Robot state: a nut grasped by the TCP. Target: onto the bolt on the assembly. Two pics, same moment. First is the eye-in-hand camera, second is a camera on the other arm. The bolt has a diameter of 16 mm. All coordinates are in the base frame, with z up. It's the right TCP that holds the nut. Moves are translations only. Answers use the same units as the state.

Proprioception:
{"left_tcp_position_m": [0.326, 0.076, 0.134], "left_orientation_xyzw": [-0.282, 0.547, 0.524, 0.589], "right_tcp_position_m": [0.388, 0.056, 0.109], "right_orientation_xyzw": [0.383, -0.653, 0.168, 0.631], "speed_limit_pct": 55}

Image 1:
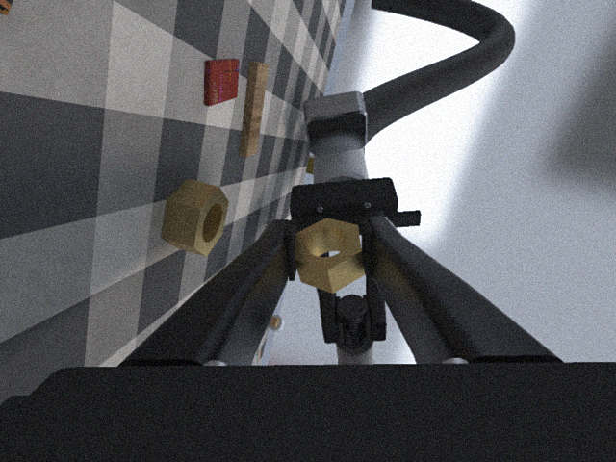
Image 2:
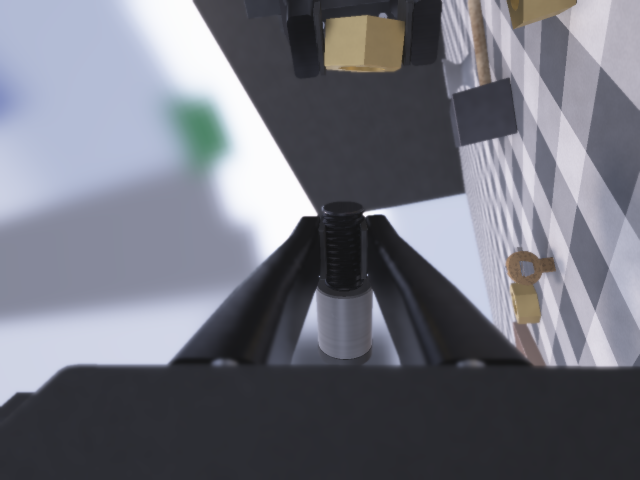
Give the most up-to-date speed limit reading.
55%
